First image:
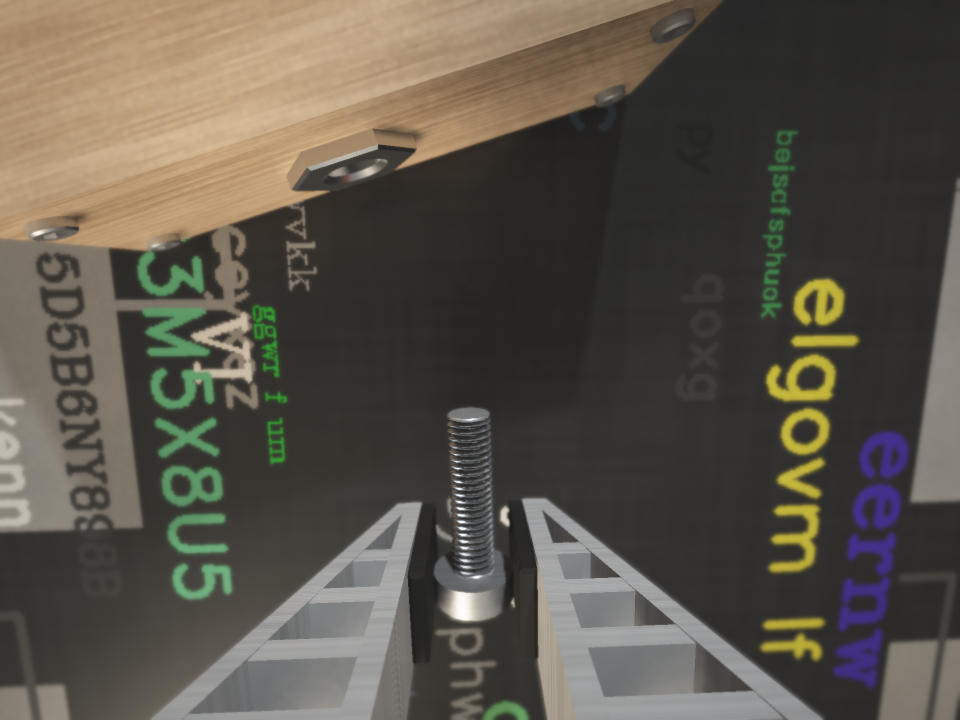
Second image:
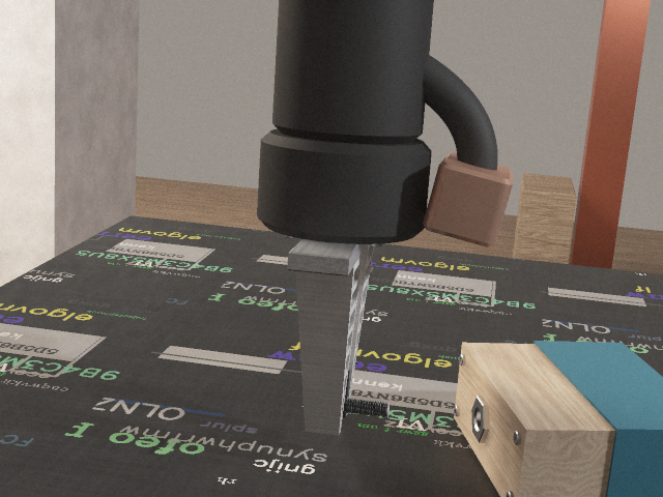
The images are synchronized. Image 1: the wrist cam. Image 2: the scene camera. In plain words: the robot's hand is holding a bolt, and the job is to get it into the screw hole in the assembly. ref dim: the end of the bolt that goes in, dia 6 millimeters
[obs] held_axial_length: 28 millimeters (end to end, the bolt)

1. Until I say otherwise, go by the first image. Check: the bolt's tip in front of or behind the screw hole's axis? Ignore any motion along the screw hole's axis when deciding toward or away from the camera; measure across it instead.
in front
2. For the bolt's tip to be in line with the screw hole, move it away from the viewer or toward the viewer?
away
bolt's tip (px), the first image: (468, 413)
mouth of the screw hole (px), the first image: (355, 172)
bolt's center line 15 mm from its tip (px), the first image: (471, 516)
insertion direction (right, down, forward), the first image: [-0.31, -0.94, -0.18]
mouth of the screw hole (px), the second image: (477, 419)
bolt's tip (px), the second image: (388, 410)
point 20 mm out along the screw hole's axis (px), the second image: (425, 418)
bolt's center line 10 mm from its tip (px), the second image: (361, 407)
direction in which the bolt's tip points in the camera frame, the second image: [0.99, 0.10, -0.14]
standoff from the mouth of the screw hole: 34.9 mm
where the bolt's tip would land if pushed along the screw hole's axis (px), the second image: (481, 411)
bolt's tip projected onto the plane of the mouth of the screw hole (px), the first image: (380, 153)
